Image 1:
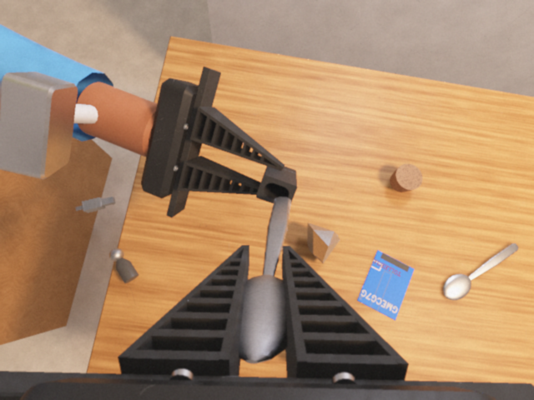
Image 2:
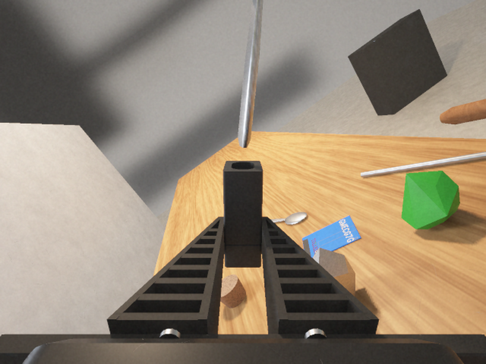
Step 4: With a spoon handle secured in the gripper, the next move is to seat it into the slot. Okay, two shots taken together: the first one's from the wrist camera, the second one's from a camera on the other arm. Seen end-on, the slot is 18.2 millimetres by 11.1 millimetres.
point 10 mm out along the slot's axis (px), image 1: (275, 196)
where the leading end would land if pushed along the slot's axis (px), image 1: (283, 194)
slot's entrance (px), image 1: (276, 192)
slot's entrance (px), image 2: (243, 165)
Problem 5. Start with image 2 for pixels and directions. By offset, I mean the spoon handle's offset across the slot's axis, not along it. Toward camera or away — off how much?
5 mm away from the camera.
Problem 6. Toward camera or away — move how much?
5 mm toward the camera.
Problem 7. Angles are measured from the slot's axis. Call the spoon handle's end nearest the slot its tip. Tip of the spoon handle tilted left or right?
Left
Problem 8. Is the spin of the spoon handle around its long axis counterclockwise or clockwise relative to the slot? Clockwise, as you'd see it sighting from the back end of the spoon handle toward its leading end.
counterclockwise
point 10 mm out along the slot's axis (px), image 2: (243, 145)
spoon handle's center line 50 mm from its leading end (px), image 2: (254, 36)
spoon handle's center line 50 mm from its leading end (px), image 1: (275, 236)
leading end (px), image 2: (243, 146)
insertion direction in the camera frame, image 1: [0.08, -0.32, 0.94]
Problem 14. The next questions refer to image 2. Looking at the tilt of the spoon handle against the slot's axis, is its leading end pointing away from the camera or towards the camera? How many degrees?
away, 1°
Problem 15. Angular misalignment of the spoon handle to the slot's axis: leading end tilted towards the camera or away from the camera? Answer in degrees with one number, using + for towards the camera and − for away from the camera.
-1
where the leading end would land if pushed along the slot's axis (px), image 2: (243, 163)
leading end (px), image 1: (283, 198)
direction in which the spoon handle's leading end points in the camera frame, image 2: [-0.10, 0.96, 0.28]
